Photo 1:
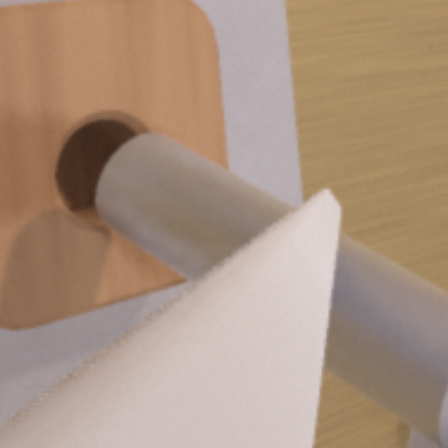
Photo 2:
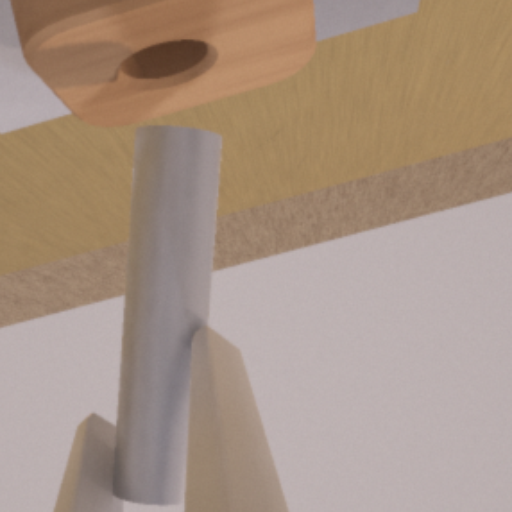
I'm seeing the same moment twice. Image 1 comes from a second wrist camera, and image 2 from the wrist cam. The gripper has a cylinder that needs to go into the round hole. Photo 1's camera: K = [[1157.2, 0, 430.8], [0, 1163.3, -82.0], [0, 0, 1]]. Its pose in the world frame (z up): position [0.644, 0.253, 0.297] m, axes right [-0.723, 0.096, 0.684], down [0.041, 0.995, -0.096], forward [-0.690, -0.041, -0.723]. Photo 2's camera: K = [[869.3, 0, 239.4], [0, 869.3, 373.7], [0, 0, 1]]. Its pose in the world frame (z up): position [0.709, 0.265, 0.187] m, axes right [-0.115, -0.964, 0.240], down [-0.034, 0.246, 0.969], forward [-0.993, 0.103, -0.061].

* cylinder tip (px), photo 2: (179, 133)
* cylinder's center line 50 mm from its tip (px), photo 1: (377, 326)
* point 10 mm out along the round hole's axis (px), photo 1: (137, 174)
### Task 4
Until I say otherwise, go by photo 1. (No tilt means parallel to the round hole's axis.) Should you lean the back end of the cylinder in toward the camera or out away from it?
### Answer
toward
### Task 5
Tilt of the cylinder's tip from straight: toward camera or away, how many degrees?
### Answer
Toward, 13°
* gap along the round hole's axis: 13 mm
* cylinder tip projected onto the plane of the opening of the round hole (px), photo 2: (161, 63)
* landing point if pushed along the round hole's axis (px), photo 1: (98, 176)
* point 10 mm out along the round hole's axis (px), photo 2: (179, 118)
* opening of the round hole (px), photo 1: (107, 170)
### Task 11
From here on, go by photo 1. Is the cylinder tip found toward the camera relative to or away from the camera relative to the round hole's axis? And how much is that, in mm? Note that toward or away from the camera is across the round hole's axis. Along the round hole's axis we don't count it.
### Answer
toward, 1 mm
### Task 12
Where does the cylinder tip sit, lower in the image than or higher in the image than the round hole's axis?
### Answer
lower
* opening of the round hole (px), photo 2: (166, 66)
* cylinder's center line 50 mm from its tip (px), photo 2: (160, 406)
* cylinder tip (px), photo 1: (139, 181)
